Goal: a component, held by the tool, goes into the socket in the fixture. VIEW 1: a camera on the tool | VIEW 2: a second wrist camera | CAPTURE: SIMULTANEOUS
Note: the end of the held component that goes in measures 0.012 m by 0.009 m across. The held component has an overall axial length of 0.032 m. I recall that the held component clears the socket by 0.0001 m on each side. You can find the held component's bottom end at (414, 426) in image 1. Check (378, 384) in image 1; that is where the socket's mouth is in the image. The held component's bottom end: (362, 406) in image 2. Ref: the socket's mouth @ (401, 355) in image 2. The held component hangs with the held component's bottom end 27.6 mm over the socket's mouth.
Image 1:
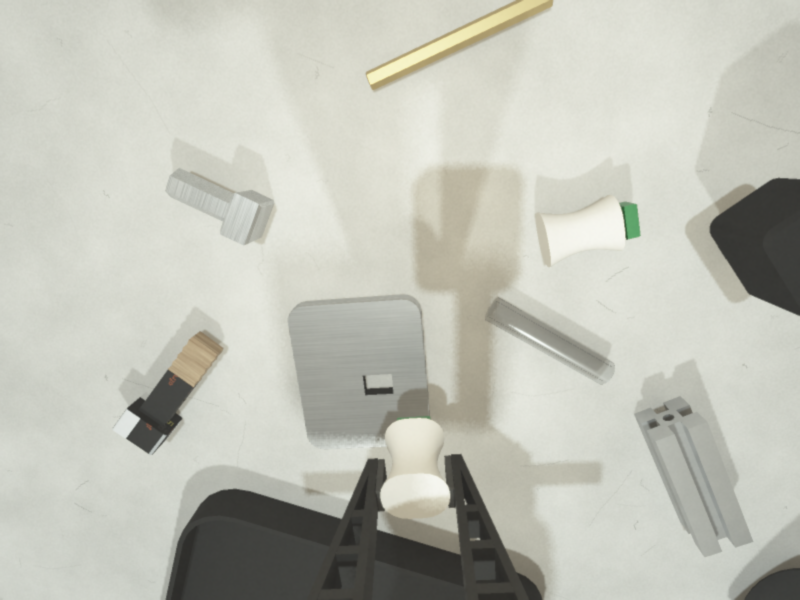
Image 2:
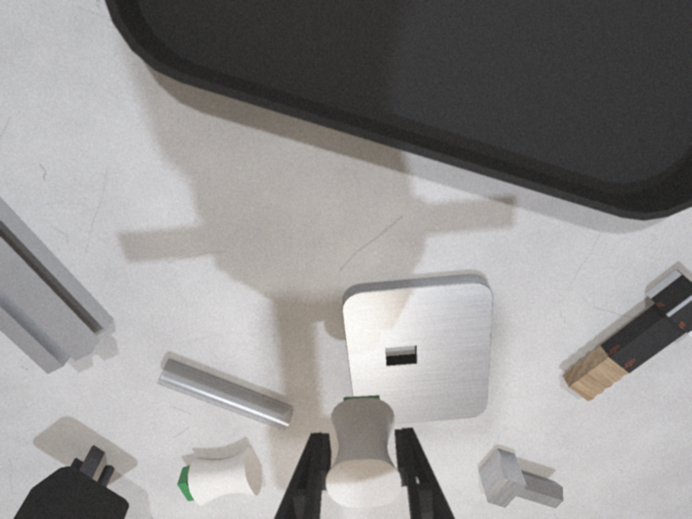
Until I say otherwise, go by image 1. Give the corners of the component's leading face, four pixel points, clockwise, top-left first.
(397, 417), (429, 415), (430, 435), (399, 436)
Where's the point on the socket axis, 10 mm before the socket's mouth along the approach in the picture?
(375, 396)
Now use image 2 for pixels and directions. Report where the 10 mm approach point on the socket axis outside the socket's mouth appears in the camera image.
(404, 373)
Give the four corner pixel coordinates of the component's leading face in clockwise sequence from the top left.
(344, 396), (378, 394), (380, 415), (346, 417)
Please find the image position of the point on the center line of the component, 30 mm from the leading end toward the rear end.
(363, 477)
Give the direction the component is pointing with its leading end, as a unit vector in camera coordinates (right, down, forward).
[0.02, -0.39, 0.92]
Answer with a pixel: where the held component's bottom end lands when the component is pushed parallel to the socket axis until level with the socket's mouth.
(359, 352)
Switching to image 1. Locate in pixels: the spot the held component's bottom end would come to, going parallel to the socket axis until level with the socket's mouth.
(416, 389)
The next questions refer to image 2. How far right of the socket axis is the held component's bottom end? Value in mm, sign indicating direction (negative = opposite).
-15.7
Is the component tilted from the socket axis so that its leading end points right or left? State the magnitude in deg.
Right, 1 deg
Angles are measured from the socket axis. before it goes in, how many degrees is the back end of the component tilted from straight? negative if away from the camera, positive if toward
+6°
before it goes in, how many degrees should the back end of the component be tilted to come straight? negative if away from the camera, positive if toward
-6°
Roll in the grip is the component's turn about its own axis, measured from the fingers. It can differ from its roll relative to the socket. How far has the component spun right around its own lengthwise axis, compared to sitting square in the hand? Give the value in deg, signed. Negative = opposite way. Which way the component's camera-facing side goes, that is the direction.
0
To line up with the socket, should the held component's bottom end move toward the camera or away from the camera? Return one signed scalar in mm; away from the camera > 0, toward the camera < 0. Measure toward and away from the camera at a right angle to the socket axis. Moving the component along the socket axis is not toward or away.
3.7
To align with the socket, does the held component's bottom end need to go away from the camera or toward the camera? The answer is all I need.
Away
